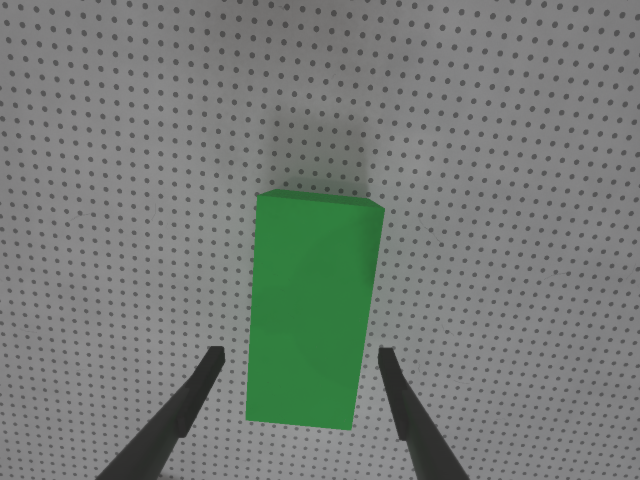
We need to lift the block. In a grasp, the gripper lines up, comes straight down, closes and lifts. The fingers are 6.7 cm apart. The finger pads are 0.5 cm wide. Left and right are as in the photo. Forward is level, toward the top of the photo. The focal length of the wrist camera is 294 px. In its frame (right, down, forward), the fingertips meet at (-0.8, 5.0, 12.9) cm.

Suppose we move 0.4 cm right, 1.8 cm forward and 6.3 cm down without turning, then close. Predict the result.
It's held firmly, and lifts cleanly.

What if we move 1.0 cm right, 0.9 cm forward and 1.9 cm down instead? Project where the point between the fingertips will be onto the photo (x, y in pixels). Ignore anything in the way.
(324, 315)

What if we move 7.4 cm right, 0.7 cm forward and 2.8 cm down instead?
(447, 311)

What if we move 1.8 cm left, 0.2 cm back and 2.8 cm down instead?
(270, 325)

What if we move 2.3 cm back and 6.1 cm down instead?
(309, 329)

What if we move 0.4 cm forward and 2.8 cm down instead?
(305, 316)

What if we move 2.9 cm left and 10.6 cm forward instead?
(215, 91)

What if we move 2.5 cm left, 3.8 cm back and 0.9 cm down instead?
(254, 411)
